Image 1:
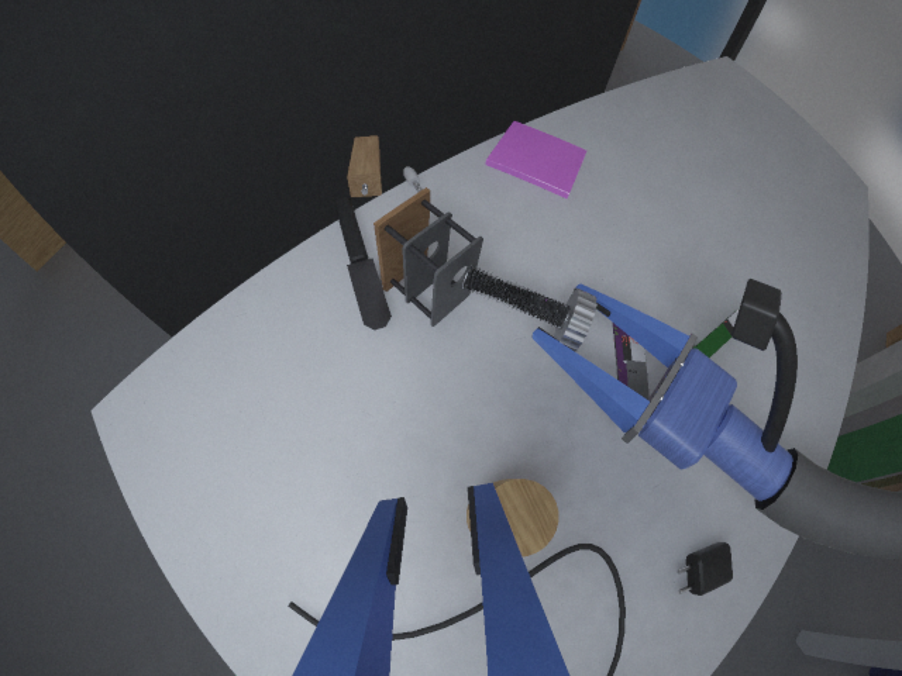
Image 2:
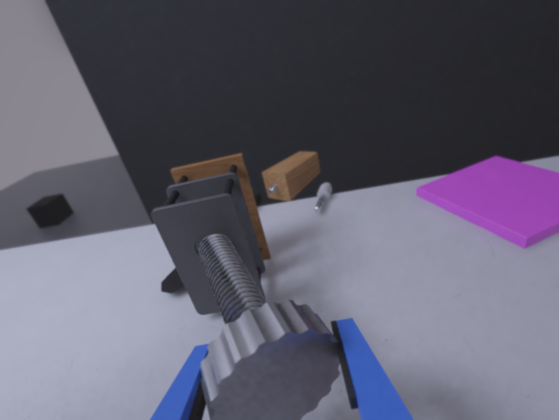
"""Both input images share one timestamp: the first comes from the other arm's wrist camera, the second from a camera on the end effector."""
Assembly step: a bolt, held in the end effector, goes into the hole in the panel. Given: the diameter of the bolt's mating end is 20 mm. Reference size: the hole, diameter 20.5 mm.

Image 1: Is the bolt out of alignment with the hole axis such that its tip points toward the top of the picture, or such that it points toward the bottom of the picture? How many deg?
Down, 19 degrees
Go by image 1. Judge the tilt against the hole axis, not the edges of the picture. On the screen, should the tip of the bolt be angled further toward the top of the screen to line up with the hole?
Yes
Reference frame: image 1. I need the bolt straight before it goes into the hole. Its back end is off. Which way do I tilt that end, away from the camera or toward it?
Toward the camera.
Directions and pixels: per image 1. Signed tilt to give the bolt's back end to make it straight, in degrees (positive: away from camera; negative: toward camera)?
-12°
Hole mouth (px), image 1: [459, 276]
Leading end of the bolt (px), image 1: [466, 276]
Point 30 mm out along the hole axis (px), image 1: [489, 302]
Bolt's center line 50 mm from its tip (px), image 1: [528, 301]
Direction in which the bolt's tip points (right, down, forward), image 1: [-0.92, -0.38, 0.08]
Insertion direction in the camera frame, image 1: [-0.71, -0.66, 0.23]
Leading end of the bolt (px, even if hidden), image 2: [214, 247]
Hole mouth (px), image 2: [211, 247]
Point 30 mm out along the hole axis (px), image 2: [202, 281]
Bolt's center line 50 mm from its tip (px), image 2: [240, 301]
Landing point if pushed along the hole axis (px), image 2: [215, 244]
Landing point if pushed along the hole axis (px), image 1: [462, 273]
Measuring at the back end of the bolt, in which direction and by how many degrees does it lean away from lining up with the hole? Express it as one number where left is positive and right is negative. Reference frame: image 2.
-20°
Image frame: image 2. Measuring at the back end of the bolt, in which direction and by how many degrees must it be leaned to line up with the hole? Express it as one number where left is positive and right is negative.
+20°
